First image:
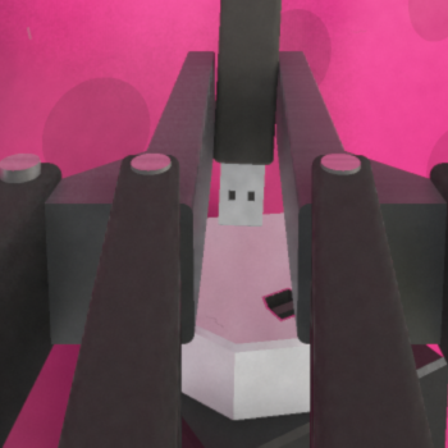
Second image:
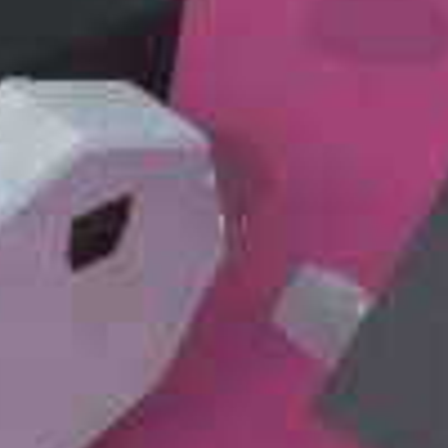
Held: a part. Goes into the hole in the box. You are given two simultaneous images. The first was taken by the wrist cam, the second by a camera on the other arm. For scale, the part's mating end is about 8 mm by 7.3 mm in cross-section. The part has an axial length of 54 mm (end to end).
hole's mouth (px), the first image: (287, 303)
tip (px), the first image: (240, 218)
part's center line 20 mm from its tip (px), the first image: (245, 112)
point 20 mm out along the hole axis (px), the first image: (290, 207)
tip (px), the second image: (302, 295)
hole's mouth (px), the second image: (97, 235)
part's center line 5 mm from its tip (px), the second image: (334, 322)
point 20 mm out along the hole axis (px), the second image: (222, 332)
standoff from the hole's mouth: 20.5 mm
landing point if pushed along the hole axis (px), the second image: (172, 199)
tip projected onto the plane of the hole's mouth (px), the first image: (237, 320)

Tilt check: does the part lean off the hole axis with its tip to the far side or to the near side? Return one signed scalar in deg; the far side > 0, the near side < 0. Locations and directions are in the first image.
-4

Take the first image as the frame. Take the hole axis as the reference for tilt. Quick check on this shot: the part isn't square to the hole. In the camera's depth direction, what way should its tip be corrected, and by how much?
Away from the camera, 4°

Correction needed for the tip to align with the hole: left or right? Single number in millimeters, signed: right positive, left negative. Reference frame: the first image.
9.6

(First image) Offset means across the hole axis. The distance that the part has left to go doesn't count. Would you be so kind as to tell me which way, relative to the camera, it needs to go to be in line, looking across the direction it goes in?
Away from the camera

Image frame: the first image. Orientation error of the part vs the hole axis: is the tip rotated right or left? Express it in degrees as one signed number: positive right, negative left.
-1

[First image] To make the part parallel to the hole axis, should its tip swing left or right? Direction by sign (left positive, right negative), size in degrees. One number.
-1

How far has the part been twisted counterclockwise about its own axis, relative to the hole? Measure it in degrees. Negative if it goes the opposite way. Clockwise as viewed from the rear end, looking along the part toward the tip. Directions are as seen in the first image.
-32

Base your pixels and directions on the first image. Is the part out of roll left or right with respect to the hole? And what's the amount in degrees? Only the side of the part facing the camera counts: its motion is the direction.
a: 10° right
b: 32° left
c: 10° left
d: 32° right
b

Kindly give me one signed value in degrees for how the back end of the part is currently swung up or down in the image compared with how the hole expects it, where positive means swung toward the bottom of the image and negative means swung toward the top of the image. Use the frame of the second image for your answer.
+4°

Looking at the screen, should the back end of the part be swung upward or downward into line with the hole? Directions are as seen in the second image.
upward

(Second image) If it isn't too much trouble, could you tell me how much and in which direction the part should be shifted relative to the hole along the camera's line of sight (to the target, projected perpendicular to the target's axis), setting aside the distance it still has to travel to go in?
8.0 mm toward the camera
